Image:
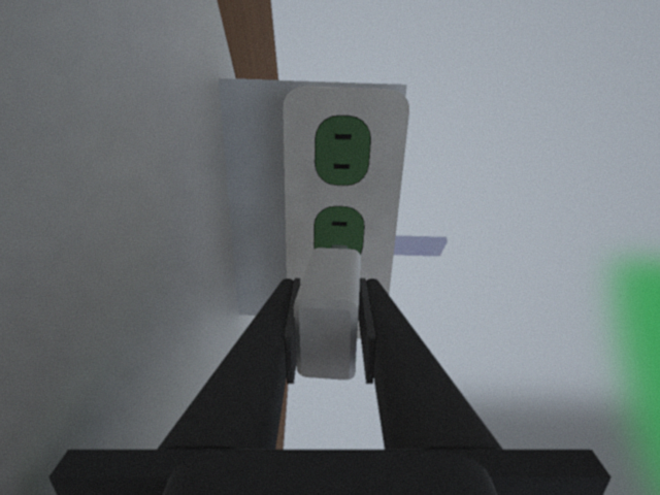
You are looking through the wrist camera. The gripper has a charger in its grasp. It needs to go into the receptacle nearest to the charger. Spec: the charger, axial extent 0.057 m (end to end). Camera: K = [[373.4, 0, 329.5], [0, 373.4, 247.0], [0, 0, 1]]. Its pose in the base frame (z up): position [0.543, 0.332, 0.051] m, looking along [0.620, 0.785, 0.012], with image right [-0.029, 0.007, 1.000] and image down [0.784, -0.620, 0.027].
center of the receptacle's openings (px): (338, 236)
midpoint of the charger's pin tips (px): (339, 259)
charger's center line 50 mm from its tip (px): (327, 330)
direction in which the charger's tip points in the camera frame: [0.10, -0.41, 0.91]
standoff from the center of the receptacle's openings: 20 mm
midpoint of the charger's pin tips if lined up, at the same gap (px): (339, 254)
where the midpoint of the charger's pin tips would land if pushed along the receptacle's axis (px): (338, 241)

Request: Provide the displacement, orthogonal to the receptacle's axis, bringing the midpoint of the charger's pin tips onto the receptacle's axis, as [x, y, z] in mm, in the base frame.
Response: [-2.6, 0.6, 0.0]

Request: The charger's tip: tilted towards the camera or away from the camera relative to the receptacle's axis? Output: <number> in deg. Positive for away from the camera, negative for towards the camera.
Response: 0

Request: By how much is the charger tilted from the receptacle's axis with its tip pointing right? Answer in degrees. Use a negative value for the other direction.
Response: 6

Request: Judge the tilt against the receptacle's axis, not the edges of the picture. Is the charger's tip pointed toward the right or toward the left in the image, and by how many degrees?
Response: Toward the right, 6°

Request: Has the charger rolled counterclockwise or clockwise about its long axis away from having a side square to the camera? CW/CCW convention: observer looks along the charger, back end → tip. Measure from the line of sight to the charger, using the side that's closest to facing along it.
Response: counterclockwise

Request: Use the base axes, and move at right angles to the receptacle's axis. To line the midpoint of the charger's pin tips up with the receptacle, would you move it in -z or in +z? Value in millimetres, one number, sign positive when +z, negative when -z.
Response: 0

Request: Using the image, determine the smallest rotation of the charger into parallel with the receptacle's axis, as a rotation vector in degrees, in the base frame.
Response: [-5, 1, 0]

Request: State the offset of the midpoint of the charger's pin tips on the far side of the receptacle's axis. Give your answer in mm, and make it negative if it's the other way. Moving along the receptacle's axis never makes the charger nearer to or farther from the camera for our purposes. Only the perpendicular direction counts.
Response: 3

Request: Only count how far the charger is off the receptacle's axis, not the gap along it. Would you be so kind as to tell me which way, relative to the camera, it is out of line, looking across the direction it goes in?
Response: Away from the camera
